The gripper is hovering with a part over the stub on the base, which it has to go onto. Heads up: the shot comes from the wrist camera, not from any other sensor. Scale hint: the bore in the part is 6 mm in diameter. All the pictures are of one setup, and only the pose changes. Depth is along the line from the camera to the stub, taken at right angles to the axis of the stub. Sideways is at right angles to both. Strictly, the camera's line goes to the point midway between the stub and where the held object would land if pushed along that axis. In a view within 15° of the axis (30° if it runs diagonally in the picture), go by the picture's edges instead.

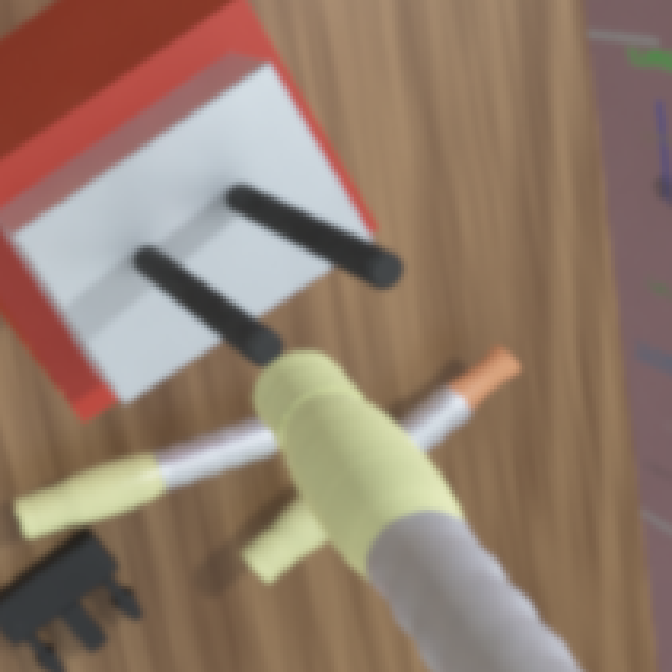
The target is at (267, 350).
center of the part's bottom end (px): (297, 390)
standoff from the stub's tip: 2.1 cm

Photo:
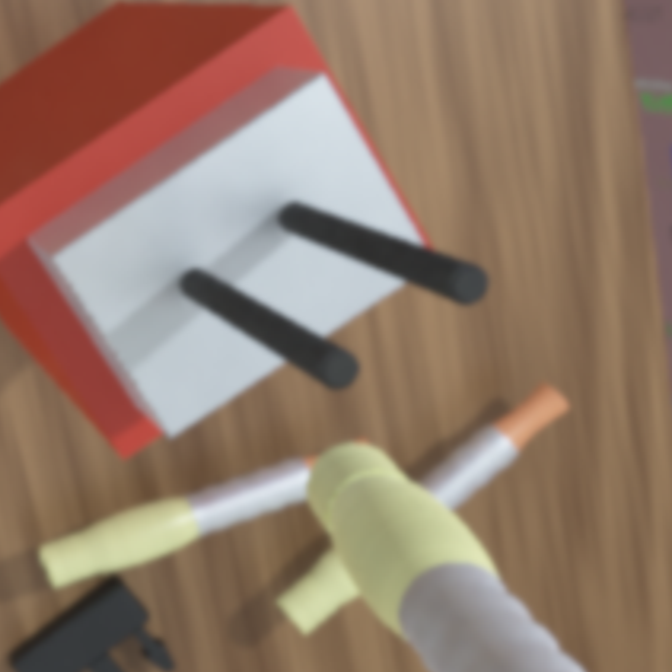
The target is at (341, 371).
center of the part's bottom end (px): (349, 484)
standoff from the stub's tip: 0.1 cm

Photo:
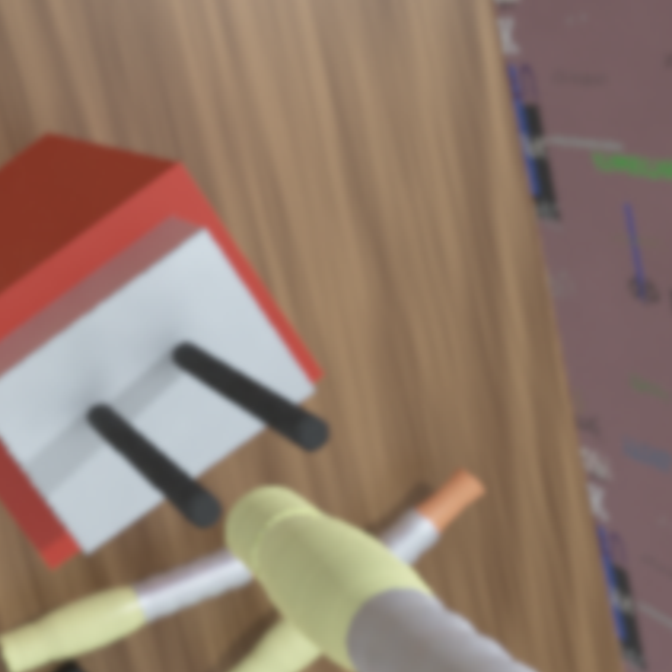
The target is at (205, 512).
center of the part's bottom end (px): (267, 528)
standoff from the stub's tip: 2.7 cm

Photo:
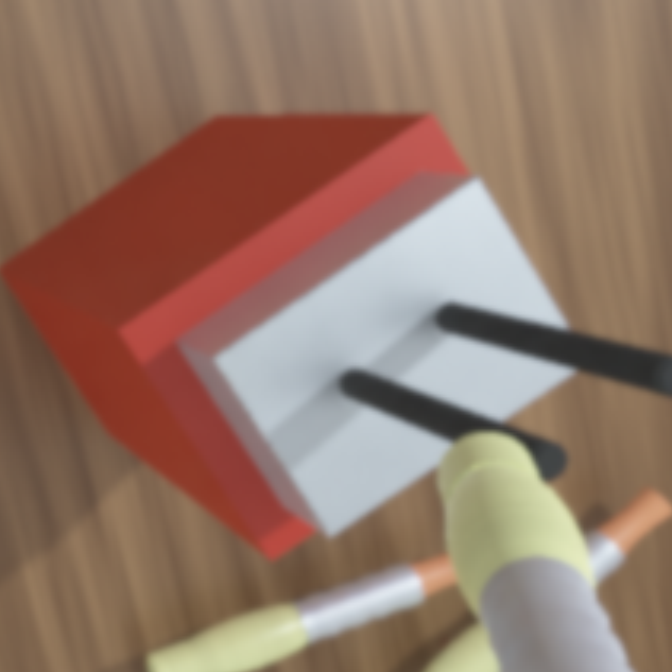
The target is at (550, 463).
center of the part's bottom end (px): (484, 473)
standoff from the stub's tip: 0.2 cm

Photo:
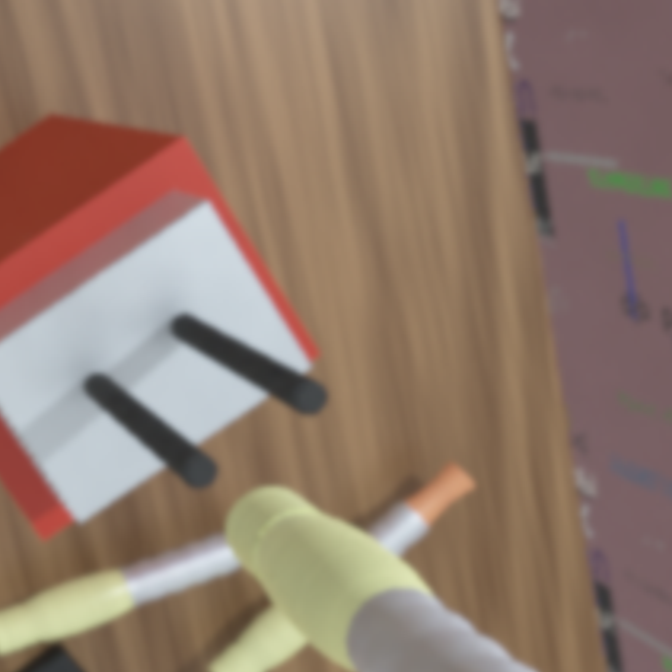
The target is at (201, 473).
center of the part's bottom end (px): (267, 528)
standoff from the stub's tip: 2.8 cm
